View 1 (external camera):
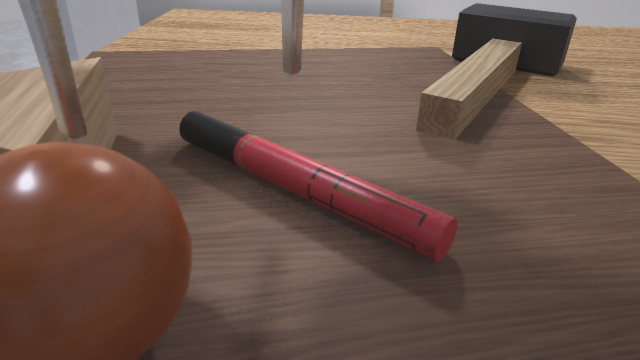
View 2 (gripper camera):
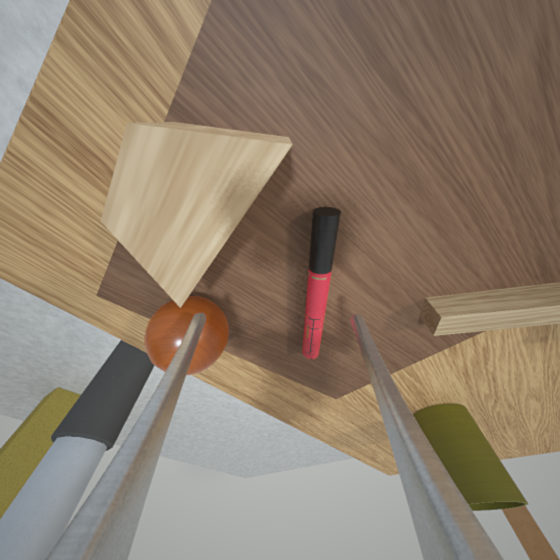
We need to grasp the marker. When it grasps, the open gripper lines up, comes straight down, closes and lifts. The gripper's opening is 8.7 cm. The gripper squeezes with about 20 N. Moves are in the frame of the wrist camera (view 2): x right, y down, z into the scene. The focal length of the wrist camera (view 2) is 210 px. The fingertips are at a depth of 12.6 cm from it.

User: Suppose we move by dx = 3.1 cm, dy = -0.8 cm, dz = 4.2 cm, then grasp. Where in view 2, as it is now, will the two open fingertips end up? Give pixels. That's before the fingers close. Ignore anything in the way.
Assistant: [263, 297] and [372, 298]

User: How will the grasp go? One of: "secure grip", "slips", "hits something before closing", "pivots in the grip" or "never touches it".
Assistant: secure grip

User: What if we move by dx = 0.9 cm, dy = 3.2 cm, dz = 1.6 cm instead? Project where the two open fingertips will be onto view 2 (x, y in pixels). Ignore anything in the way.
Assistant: [227, 359] and [356, 360]

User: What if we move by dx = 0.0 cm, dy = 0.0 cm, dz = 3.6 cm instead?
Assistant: [222, 308] and [335, 309]

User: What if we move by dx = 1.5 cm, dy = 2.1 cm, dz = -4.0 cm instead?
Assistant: [207, 385] and [421, 386]

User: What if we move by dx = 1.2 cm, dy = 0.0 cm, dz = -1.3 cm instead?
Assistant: [218, 320] and [381, 322]

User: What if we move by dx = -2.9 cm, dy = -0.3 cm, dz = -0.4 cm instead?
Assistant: [154, 311] and [304, 313]

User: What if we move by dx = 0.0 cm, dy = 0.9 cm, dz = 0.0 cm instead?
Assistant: [205, 331] and [351, 332]

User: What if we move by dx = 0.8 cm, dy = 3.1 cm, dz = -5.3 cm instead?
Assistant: [173, 433] and [425, 435]
